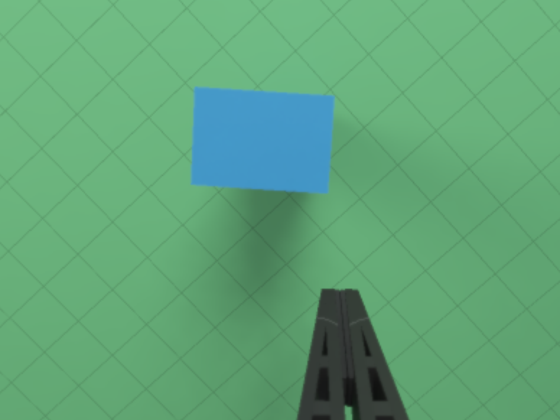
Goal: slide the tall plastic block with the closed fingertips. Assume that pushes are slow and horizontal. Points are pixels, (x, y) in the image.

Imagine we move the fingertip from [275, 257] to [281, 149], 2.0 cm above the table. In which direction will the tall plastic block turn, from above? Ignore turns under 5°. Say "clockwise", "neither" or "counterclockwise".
neither
